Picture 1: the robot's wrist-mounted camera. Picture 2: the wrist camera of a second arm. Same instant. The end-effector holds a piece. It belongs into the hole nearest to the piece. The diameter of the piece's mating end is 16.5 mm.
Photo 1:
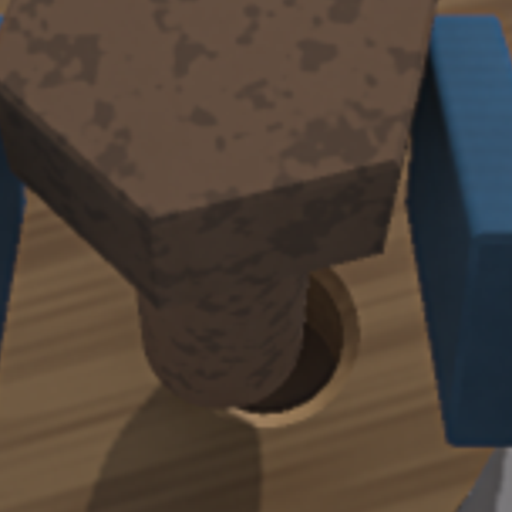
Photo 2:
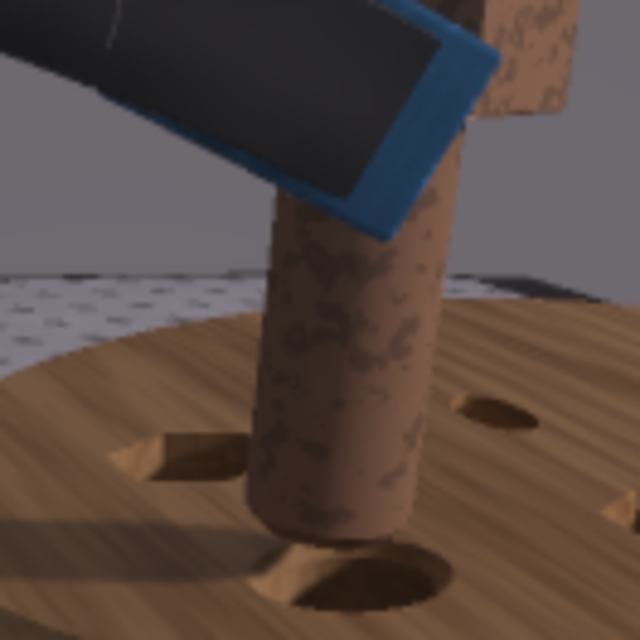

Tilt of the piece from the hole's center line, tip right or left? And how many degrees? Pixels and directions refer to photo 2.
Left, 7 degrees
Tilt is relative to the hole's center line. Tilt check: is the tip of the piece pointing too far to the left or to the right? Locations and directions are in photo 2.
left
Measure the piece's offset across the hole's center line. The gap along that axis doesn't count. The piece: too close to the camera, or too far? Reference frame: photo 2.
Too far
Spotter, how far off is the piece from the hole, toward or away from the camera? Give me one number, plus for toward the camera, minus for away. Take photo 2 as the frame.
-4.0 mm
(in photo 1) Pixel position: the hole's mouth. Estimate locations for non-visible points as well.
(264, 331)
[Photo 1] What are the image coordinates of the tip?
(222, 339)
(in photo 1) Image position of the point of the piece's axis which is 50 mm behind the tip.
(218, 76)
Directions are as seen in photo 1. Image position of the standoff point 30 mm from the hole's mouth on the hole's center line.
(258, 236)
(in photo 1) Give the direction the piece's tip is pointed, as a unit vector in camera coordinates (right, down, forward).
[0.01, 0.53, 0.85]
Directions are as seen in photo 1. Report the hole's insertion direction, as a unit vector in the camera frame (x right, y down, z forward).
[0.05, 0.42, 0.91]
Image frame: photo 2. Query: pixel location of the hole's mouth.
(350, 572)
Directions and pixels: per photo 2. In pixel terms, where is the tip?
(324, 525)
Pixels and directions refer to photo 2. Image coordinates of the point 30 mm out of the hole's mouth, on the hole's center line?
(346, 273)
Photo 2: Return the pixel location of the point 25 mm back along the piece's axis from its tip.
(354, 283)
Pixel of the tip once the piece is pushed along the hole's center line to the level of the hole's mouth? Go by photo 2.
(325, 557)
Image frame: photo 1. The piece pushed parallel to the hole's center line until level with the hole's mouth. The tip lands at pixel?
(223, 348)
